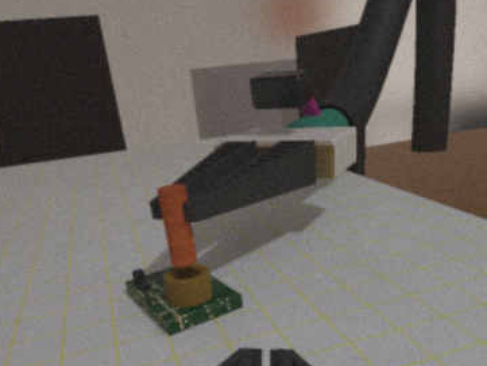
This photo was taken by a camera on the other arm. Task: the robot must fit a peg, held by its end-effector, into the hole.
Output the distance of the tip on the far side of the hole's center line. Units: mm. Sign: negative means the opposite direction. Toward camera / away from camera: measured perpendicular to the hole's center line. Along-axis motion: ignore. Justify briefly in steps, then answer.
Tip at (184, 261), hole at (186, 272)
Gap along the axis ≈ 7.0 mm
Pushed straight in, it lands at (186, 272)
Its miss has a component of 0.0 px to the far side
Scale that way ≈ 0.68 px/mm
Offset = 0.0 / 0.68 = 0.0 mm
Answer: 0.0

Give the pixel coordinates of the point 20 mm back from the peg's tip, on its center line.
(178, 228)

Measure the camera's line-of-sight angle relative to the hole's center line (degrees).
67

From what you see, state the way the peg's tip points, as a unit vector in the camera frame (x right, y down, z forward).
[0.09, 0.90, 0.43]

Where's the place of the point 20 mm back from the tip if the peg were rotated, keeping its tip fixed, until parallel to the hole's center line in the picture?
(178, 228)
